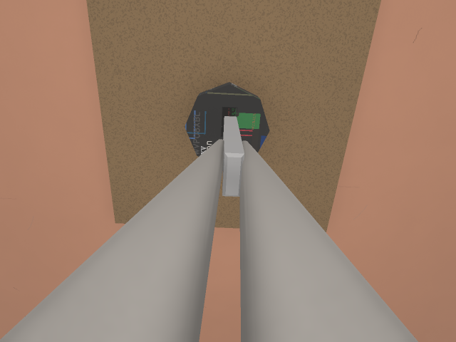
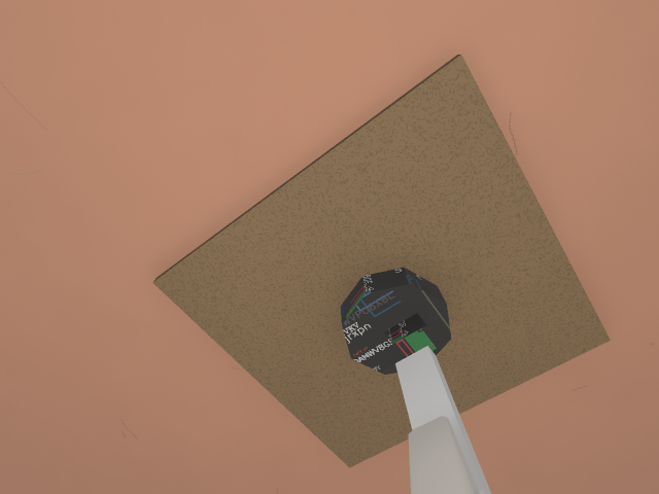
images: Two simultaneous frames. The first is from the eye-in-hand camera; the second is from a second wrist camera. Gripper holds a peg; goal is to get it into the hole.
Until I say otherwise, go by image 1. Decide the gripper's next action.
It's lined up and straight, so slide it straight in.
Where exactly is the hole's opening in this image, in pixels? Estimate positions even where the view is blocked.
x=229, y=122
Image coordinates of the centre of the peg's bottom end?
x=229, y=130
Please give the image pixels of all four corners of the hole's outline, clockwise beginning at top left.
x=222, y=107, x=237, y=108, x=235, y=137, x=221, y=136
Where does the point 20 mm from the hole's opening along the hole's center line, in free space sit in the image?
x=229, y=131
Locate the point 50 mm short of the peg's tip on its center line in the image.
x=232, y=167
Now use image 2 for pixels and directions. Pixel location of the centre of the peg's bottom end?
x=414, y=357
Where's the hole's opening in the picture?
x=405, y=329
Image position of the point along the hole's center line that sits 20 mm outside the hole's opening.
x=415, y=360
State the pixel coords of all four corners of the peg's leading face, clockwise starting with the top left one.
x=398, y=362, x=426, y=346, x=431, y=353, x=403, y=368
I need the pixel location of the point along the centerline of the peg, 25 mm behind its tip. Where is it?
x=431, y=408
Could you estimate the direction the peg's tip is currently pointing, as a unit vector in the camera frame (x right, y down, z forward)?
[-0.01, -0.42, 0.91]
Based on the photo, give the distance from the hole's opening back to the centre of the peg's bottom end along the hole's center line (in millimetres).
19 mm
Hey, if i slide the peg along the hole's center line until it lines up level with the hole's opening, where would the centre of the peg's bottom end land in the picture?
x=405, y=329
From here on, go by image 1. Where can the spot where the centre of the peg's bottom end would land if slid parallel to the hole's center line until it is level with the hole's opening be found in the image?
x=229, y=122
